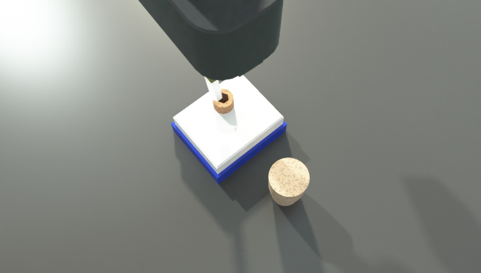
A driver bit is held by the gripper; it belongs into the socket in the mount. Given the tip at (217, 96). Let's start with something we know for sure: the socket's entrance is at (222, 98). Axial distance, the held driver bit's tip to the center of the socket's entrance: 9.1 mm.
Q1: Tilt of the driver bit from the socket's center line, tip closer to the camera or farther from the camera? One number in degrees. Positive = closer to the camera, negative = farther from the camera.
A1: -3
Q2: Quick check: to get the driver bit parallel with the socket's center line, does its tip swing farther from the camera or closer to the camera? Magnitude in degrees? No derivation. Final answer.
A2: Closer, 3°
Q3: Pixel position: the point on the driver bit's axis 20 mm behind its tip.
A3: (213, 85)
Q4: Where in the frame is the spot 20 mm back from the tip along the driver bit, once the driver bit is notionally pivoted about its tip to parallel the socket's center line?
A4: (215, 83)
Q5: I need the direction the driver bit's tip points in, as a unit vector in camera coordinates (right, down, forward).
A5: [0.09, 0.34, 0.93]
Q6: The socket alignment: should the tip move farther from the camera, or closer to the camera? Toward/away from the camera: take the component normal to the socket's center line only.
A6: Farther
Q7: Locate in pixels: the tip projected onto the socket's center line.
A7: (222, 92)
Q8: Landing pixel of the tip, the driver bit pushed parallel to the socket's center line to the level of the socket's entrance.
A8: (217, 101)
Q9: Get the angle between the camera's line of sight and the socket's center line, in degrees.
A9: 29°
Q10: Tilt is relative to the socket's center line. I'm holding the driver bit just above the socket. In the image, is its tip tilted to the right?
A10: Yes
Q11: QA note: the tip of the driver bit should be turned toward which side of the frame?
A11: Left
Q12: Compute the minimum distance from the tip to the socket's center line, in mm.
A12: 5.5 mm
